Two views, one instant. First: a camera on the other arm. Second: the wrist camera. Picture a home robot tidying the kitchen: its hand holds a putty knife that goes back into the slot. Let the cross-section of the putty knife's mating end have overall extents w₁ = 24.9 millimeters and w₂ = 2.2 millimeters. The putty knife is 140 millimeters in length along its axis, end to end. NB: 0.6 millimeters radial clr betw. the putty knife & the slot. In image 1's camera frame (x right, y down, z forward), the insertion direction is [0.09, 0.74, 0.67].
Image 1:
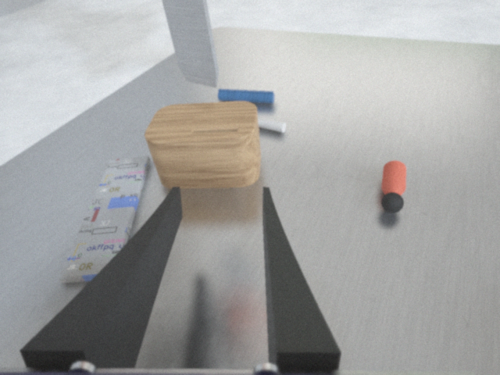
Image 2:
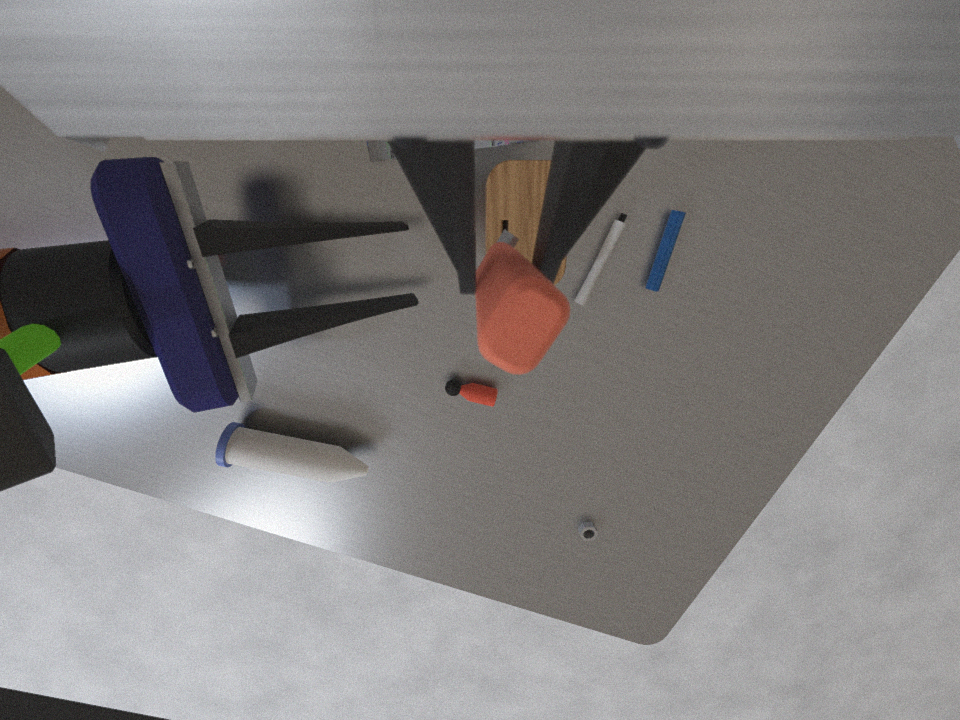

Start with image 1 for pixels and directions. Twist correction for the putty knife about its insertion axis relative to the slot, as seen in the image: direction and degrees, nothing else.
counterclockwise 31°
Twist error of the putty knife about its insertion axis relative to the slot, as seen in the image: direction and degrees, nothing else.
clockwise 31°
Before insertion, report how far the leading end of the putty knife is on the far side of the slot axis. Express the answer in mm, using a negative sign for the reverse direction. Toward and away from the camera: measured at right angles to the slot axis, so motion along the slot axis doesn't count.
-8
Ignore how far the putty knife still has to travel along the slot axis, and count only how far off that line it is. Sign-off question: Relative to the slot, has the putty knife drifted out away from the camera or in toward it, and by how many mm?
In toward the camera, 8 mm
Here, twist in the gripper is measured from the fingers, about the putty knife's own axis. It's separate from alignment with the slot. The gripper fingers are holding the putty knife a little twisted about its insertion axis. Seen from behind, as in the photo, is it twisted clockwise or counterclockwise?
Clockwise
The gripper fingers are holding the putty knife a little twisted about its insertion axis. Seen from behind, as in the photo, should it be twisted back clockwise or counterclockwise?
Counterclockwise
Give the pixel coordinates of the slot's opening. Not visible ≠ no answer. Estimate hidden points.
(214, 130)
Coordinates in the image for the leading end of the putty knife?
(201, 84)
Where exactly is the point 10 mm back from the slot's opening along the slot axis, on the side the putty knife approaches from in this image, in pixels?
(211, 114)
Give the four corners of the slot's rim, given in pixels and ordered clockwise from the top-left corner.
(192, 129), (236, 127), (236, 130), (191, 132)
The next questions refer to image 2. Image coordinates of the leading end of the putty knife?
(491, 252)
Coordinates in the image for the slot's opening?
(505, 245)
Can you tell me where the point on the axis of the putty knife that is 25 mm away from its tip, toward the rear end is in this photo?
(493, 258)
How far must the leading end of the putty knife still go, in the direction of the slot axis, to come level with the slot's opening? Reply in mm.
33 mm
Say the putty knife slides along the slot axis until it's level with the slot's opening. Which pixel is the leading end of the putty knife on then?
(489, 245)
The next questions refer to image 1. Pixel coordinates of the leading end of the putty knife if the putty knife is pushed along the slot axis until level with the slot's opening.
(212, 138)
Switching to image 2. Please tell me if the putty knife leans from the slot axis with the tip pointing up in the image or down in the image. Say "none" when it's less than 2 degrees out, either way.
none
